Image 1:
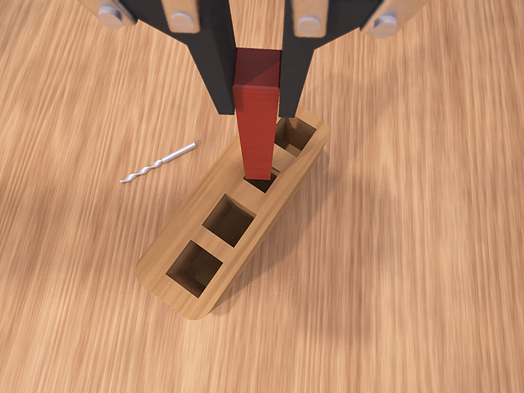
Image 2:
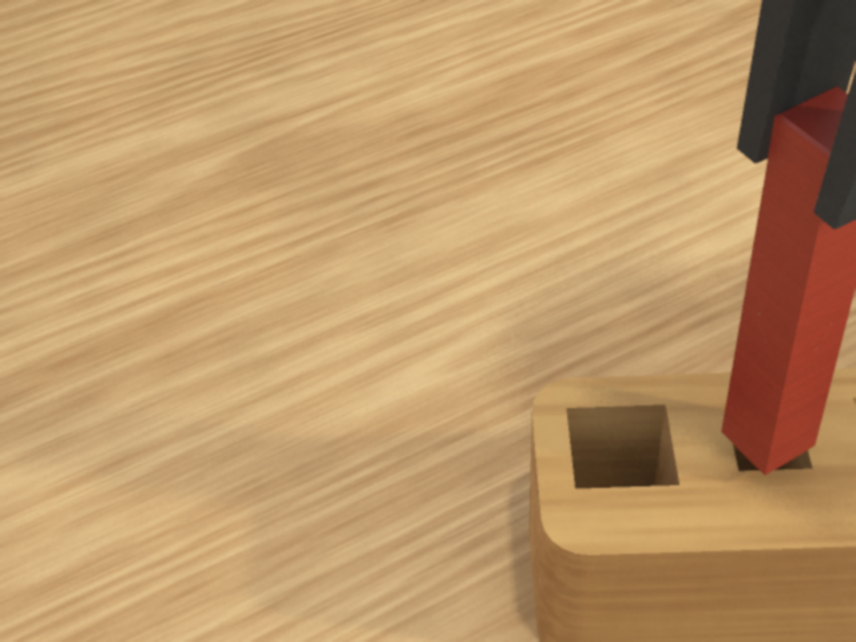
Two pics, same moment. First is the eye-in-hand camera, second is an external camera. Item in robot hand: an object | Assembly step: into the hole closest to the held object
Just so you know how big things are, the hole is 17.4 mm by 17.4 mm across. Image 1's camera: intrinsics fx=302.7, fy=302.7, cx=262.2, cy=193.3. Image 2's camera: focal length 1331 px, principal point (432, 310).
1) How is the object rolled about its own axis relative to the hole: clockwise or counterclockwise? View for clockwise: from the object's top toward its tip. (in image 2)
Counterclockwise
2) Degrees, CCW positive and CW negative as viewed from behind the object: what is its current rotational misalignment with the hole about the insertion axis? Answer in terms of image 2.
31°
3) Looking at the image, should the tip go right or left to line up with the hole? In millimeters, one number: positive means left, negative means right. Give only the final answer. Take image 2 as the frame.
0
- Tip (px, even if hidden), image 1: (258, 168)
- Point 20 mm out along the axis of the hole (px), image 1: (261, 164)
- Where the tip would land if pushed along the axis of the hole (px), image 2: (764, 452)
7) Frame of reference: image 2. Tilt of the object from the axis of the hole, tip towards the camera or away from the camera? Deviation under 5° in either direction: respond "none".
none
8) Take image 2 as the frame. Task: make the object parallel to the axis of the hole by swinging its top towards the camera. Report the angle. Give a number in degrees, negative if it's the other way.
0
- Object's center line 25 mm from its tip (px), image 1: (258, 152)
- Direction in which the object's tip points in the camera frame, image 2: [0.05, 0.69, 0.73]
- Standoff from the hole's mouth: 4 mm
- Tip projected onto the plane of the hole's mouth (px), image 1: (258, 170)
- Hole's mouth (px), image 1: (261, 175)
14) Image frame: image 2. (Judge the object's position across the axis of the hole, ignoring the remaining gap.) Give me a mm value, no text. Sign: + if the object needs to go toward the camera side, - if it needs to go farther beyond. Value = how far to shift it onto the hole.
-4
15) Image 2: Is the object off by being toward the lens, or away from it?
Toward the lens, 4 mm.
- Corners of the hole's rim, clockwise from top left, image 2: (725, 413), (797, 411), (813, 468), (738, 471)
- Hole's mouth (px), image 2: (768, 440)
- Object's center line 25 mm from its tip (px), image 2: (782, 370)
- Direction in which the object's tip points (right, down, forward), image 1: [-0.01, 0.26, 0.96]
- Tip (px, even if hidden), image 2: (767, 440)
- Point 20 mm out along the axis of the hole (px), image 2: (781, 386)
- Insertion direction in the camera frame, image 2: [0.04, 0.69, 0.72]
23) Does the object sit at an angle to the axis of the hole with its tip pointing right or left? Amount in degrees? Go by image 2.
1° right
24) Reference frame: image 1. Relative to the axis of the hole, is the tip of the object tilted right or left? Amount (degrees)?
0°
